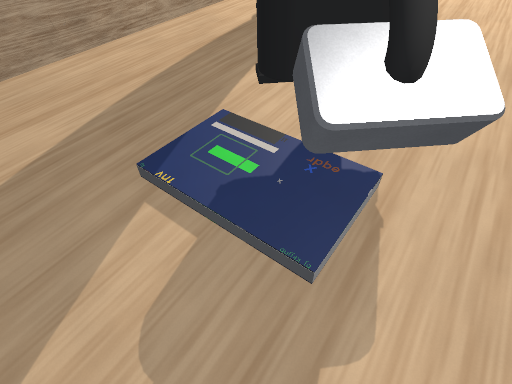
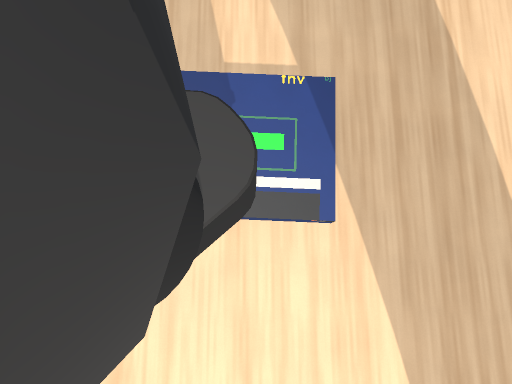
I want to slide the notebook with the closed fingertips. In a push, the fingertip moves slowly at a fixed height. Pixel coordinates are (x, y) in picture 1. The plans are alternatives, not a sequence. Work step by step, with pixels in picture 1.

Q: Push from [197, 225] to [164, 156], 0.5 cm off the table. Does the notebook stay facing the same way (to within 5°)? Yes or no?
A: Center of mass: [256, 175]
Looking along the push, its line passes 5.2 cm left of the center of mass.
Pushing on the left turns it clockwise.
Answer: No

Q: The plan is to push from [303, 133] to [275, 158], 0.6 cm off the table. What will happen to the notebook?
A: Center of mass: [256, 175]
The line of the push goes through the center of mass.
That leaves almost no lever to turn it.
Answer: It slides along with almost no turn.
